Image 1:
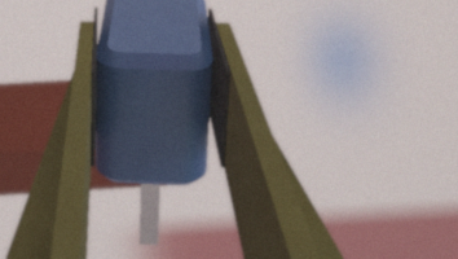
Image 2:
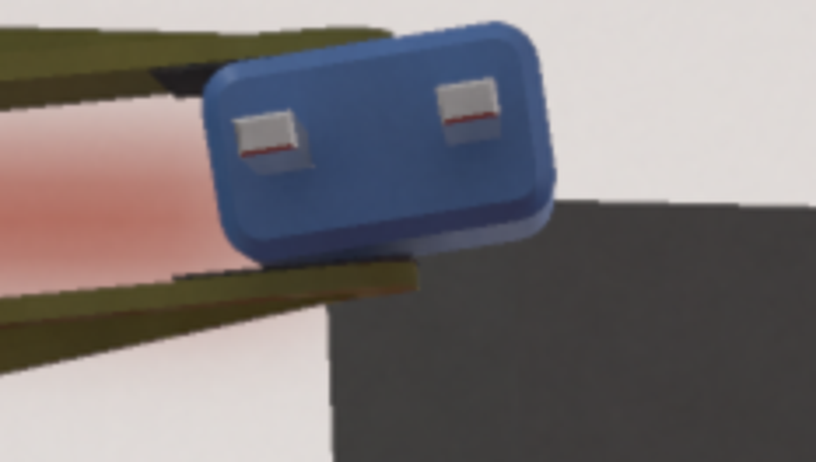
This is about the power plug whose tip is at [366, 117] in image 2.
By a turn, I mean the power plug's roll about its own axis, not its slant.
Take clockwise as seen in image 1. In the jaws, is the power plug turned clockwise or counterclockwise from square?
Clockwise
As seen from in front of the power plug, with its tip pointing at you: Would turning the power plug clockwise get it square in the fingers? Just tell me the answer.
Yes
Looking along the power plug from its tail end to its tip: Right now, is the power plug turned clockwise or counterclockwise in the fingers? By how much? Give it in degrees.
4° clockwise
